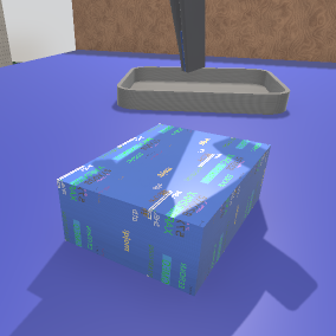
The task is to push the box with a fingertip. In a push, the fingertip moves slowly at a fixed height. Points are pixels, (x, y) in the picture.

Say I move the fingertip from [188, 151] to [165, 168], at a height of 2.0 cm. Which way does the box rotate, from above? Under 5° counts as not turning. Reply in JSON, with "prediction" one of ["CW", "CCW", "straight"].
{"prediction": "CCW"}
